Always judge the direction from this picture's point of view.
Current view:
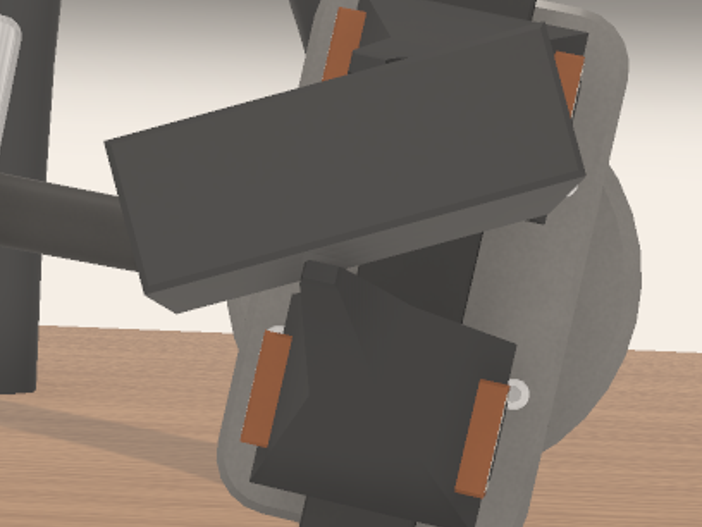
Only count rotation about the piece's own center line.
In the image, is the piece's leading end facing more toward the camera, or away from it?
Toward
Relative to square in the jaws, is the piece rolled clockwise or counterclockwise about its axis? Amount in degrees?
28° counterclockwise
